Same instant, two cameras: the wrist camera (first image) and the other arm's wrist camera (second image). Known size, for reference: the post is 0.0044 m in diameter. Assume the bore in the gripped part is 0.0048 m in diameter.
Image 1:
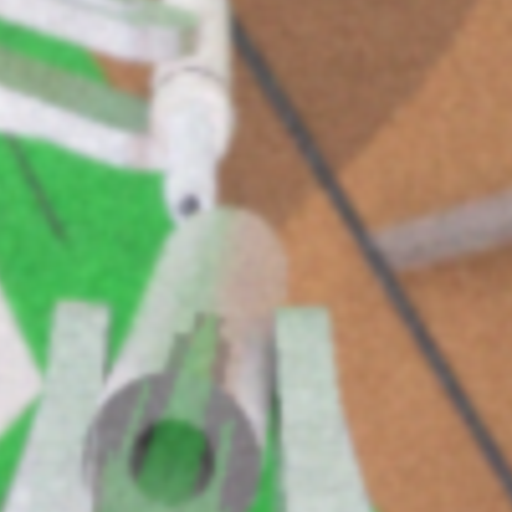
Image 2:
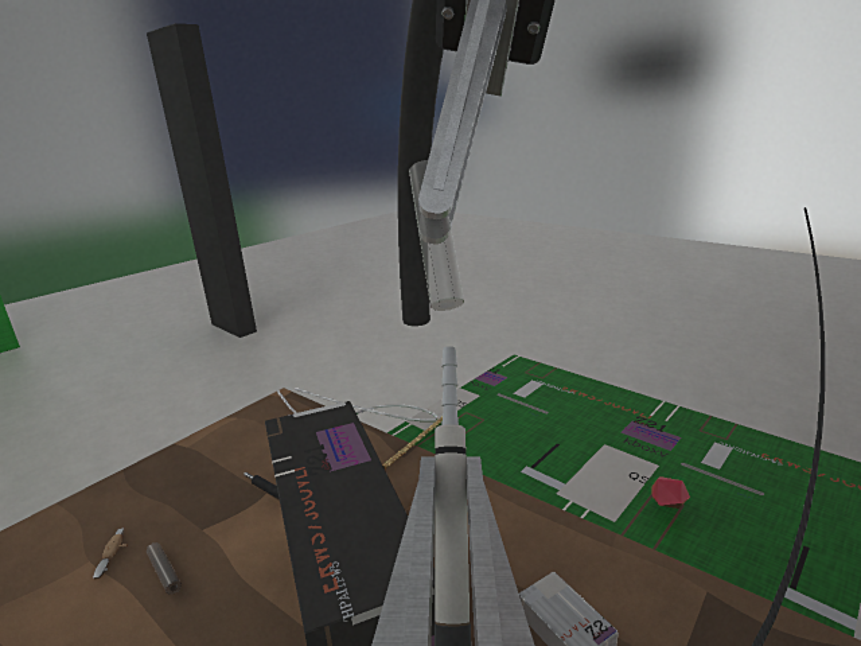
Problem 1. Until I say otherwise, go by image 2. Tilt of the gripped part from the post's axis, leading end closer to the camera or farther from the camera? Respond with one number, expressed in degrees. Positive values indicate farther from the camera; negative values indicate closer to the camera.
5
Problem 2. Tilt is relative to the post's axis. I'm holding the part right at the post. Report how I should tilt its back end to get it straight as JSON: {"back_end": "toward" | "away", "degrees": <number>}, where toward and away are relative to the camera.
{"back_end": "away", "degrees": 5}
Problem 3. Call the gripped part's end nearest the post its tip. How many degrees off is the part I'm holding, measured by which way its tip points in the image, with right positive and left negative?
8°
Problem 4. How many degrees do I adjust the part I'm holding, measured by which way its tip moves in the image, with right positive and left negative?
-8°
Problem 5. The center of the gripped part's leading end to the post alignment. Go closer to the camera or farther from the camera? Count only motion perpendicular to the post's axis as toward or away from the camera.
closer
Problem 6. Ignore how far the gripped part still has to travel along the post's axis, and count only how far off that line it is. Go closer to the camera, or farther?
Closer.
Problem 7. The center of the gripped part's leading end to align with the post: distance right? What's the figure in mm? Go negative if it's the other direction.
0.4
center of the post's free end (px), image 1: [190, 207]
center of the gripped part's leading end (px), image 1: [224, 270]
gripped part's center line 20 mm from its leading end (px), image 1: [205, 338]
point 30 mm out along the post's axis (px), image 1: [187, 358]
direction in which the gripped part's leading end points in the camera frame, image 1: [0.10, 0.03, 0.99]
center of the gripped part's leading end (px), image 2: [447, 305]
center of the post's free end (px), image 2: [449, 348]
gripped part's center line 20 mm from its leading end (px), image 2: [437, 243]
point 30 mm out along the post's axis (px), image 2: [448, 252]
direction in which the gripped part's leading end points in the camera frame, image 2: [0.15, 0.94, -0.30]
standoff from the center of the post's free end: 14.3 mm
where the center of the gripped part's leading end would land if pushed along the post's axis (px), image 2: [448, 351]
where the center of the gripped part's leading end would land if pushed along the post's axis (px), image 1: [222, 205]
